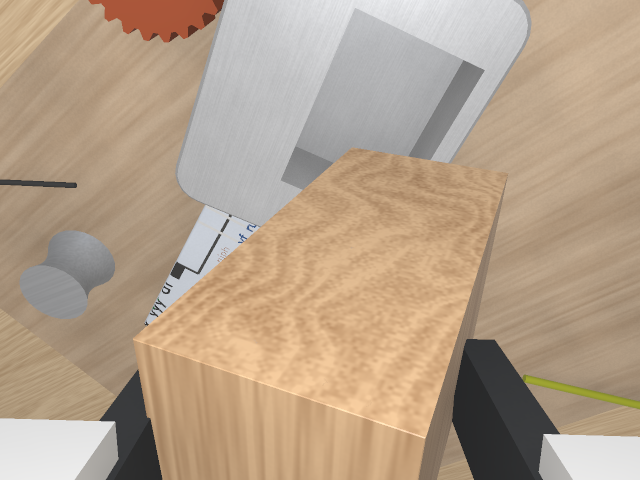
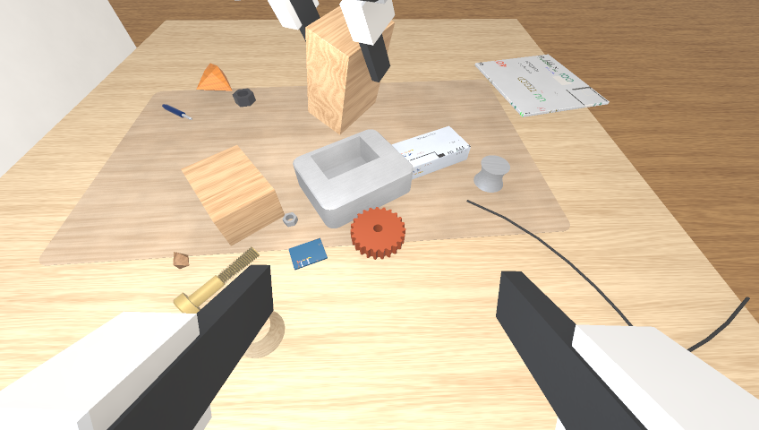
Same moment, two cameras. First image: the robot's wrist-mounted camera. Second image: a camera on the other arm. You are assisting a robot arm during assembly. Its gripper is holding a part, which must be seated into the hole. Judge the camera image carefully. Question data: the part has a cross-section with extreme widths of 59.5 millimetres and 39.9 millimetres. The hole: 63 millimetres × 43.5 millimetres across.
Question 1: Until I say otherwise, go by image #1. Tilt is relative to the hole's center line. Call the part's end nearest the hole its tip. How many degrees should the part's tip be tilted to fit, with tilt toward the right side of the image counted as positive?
-16°
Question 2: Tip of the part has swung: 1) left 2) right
2
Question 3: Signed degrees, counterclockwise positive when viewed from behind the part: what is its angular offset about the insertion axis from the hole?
+22
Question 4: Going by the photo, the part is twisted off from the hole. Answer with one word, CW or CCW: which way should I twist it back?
CW
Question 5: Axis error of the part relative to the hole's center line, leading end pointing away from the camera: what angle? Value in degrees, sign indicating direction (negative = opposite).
+6
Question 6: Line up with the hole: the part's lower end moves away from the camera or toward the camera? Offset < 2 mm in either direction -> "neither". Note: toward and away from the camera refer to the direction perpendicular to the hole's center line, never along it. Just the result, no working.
Toward
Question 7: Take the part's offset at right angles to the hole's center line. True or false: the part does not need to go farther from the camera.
True
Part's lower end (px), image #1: x=413, y=260
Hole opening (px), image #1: x=374, y=129
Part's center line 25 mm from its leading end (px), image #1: x=387, y=308
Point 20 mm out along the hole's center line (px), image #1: x=372, y=155
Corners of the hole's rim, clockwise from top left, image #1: x=355, y=7, x=484, y=70, x=389, y=227, x=280, y=180
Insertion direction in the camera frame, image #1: [0.11, -0.55, 0.83]
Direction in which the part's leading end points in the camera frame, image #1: [0.39, -0.44, 0.81]
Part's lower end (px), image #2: x=343, y=107
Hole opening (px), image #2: x=345, y=156
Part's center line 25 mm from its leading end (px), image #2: x=345, y=87
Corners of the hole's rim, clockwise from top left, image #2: x=310, y=155, x=359, y=136, x=380, y=157, x=328, y=179
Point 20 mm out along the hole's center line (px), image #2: x=343, y=141
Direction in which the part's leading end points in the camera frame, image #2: [-0.19, 0.40, 0.90]
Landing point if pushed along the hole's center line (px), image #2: x=346, y=142
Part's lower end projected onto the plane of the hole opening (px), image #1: x=409, y=184
